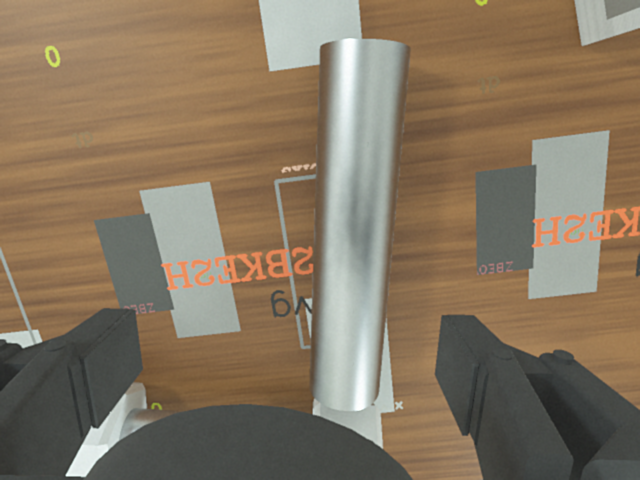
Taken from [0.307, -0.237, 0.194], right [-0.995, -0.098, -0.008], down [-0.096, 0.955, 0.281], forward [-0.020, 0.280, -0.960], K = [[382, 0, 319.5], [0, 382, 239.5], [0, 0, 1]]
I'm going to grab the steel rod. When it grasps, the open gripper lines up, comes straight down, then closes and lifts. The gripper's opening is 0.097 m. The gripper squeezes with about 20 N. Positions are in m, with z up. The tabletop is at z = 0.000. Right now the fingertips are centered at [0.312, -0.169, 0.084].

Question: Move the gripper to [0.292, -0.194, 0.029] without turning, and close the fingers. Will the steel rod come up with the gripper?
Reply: No.

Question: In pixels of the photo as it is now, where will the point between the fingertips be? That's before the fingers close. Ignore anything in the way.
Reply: [347, 229]

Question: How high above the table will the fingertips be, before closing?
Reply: 0.029 m
